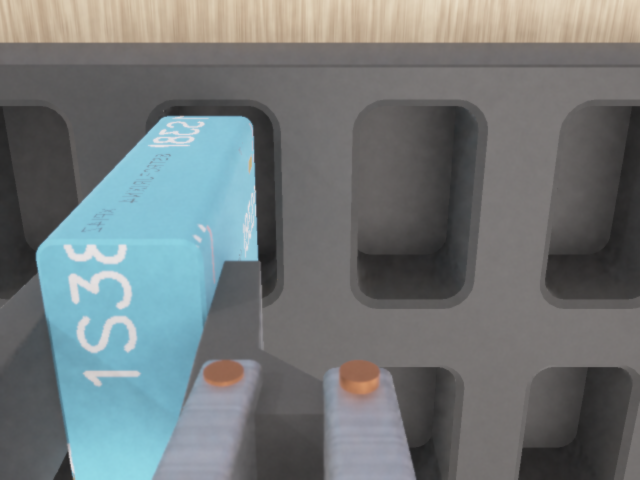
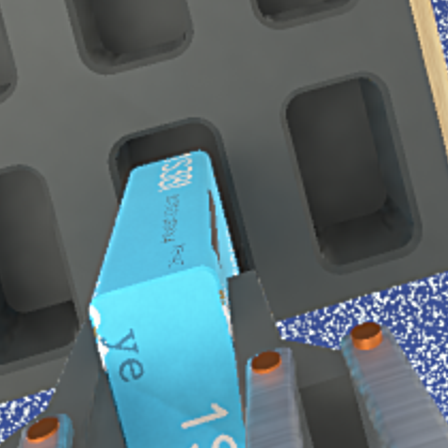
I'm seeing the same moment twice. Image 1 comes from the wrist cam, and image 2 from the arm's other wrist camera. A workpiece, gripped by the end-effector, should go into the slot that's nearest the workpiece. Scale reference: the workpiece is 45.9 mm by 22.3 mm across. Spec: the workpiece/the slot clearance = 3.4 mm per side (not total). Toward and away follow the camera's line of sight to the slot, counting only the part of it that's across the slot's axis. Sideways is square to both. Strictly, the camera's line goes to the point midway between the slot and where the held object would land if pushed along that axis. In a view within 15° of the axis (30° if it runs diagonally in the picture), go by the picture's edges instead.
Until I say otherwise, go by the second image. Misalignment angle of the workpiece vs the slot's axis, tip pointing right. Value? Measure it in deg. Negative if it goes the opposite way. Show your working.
Tip at [188, 237]
50 mm back along its center line: [186, 330]
If it were straight, that would be at [186, 330]
The difference has a component of 0.0 px left
At about 4.85 px/mm, that's 0.0 / 4.85 = 0.0 mm
Its back end leans asin(0.0 / 50) = 0° that way
Final answer: 0

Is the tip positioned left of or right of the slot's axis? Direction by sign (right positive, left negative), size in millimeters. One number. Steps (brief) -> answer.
Tip at [188, 237], slot at [183, 220]
Gap along the axis ≈ 6.4 mm
Pushed straight in, it lands at [188, 229]
Its miss has a component of 5.1 px right
Scale that way ≈ 3.51 px/mm
Offset = 5.1 / 3.51 = 1.5 mm
Final answer: 1.5

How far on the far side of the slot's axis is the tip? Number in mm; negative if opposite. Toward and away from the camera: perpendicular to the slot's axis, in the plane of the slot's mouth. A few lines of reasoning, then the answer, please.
The second image: tip at [188, 237], slot at [183, 220]
The first image: tip at [210, 208], slot at [217, 210]
Let g be the gap along the axis, d the offset away from the second image's camera, and s the offset to the right in the second image
s ≈ 1.5 mm
In the second image it looks 4.5 mm out along the axis: 0.34 g + 0.94 d - 0.01 s = 4.5
In the first image it looks 0.3 mm out along the axis: 0.37 g - 0.92 d + 0.11 s = 0.3
Solving: g = 6.5 mm, d = 2.5 mm
Final answer: 2.5
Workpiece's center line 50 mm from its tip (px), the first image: [170, 303]
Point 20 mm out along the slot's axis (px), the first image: [205, 240]
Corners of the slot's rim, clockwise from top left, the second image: [110, 146], [210, 118], [255, 294], [156, 323]
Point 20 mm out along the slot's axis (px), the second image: [182, 248]
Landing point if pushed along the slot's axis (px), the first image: [214, 200]
